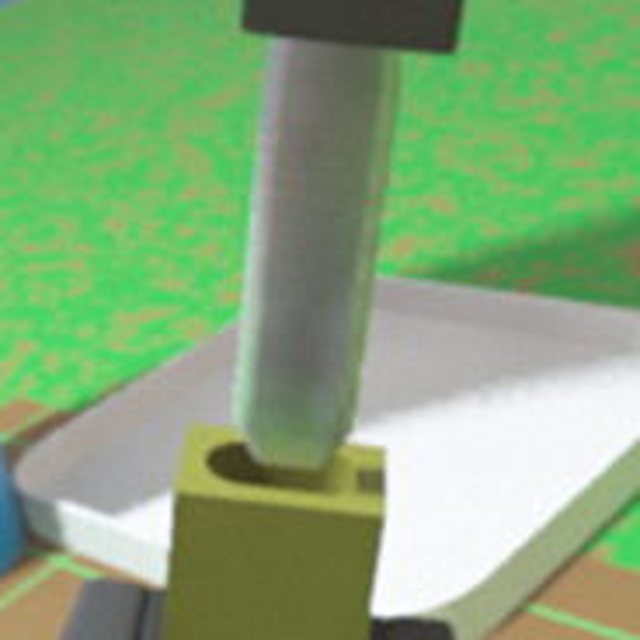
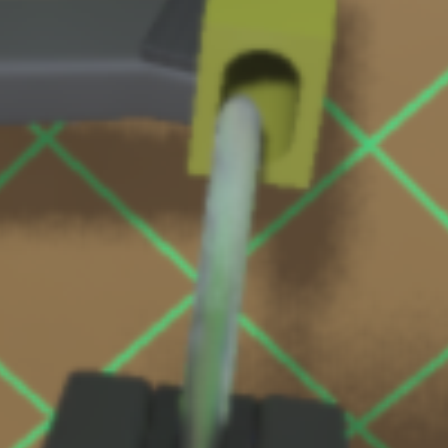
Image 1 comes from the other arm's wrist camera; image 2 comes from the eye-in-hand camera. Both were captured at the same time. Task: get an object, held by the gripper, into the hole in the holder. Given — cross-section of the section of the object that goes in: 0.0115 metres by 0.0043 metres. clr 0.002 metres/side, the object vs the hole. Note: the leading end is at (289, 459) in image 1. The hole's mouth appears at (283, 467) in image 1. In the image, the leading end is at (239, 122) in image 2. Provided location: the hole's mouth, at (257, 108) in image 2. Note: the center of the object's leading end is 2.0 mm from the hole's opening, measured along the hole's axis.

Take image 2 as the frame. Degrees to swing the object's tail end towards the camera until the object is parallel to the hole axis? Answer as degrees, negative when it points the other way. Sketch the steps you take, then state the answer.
Leading end at (239, 122)
30 mm back along its center line: (213, 333)
If it were straight, that would be at (212, 333)
The difference has a component of 0.8 px nearer to the camera
At about 7.71 px/mm, that's 0.8 / 7.71 = 0.1 mm
Its tail end leans asin(0.1 / 30) = 0° that way
Answer: 0
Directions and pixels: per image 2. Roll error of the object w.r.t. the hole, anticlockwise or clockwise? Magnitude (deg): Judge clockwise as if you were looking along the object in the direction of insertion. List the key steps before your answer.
Across its leading end, its midline runs from (227, 120) to (252, 123)
Matched to the hole, that would run from (227, 120) to (252, 123)
So it's rolled about 0°
Answer: 0 degrees
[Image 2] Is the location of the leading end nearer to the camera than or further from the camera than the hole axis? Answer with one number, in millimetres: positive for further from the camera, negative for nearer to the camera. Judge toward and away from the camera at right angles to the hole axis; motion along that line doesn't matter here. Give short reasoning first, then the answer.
Image 2: leading end at (239, 122), hole at (257, 108)
Image 1: leading end at (289, 459), hole at (283, 467)
Let g be the gap along the axis, d the offset away from image 2's camera, and s the offset to the right in image 2
s ≈ -1.7 mm
In image 2 it looks 1.6 mm out along the axis: 0.63 g + 0.77 d + 0.01 s = 1.6
In image 1 it looks 0.8 mm out along the axis: 0.85 g + 0.52 s = 0.8
Solving: g = 2.0 mm, d = 0.5 mm
Answer: +0.5
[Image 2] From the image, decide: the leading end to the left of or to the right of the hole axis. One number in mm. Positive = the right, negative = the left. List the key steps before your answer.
Leading end at (239, 122), hole at (257, 108)
Gap along the axis ≈ 2.0 mm
Pushed straight in, it lands at (241, 109)
Its miss has a component of 16.3 px to the left
Scale that way ≈ 9.68 px/mm
Offset = 16.3 / 9.68 = 1.7 mm
Answer: -1.7
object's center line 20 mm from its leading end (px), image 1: (311, 267)
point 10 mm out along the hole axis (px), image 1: (294, 377)
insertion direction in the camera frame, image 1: [-0.09, 0.87, 0.48]
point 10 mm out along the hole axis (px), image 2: (250, 171)
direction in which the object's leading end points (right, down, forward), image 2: [0.10, -0.64, 0.76]
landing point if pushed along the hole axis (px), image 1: (287, 477)
